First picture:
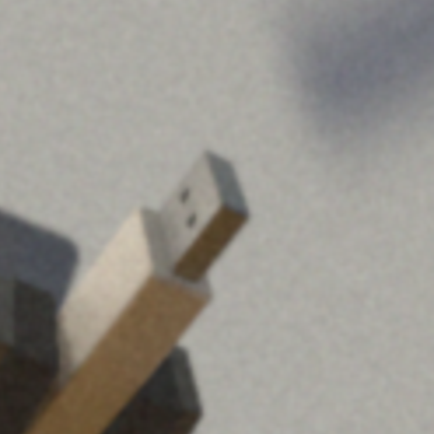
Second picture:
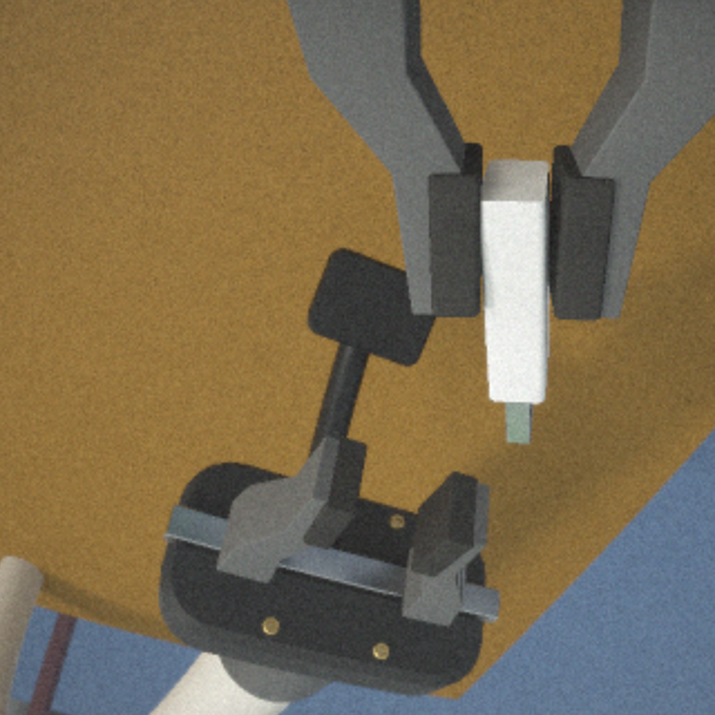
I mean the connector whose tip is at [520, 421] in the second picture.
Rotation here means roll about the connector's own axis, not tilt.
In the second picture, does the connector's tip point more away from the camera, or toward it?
away
